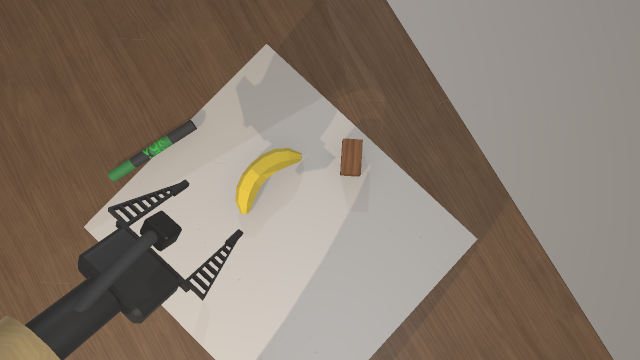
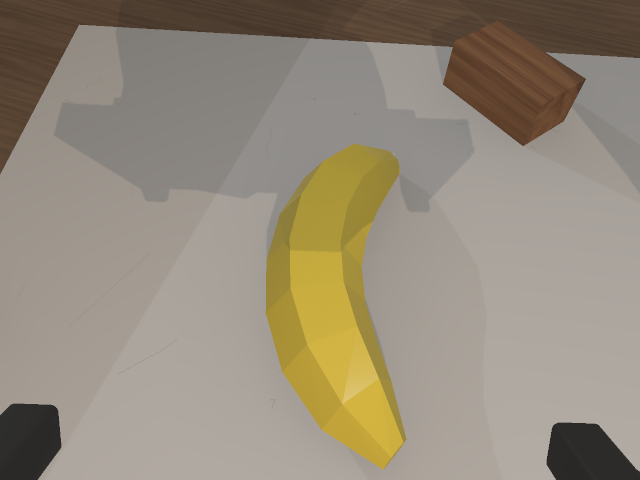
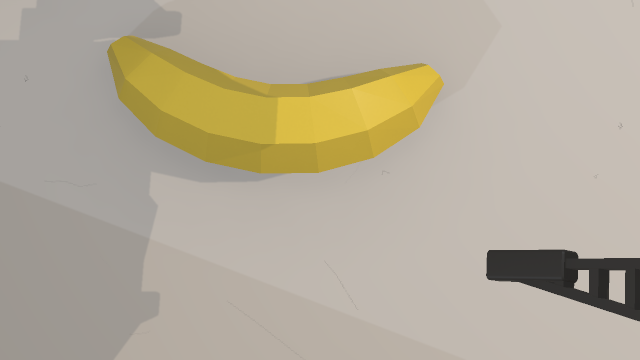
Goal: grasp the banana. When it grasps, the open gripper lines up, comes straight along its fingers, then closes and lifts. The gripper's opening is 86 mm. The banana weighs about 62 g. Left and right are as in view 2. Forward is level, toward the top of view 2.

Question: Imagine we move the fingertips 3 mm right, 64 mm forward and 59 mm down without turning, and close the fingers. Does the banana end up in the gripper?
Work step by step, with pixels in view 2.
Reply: Open fingertips: (186, 284) and (444, 294)
Their height above the table: 12 mm
Way in: clear.
The fingers overlap it by 27 mm from their tips.
Width at the pads: 32 mm
Once gripped, the pads press on it about 10° from head-on.
Weight: about 62 g
Center of mass: (332, 266)
The pads can hold that.
Answer: Yes.

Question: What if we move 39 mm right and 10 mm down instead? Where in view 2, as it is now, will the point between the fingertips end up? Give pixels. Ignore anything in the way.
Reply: (507, 451)

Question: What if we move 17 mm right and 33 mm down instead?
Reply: (381, 477)

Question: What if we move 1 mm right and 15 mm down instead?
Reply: (312, 457)

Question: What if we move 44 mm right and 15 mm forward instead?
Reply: (532, 357)

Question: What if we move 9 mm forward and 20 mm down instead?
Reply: (305, 418)

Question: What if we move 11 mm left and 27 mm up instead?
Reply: (226, 378)

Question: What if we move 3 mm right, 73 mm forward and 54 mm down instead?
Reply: (315, 259)
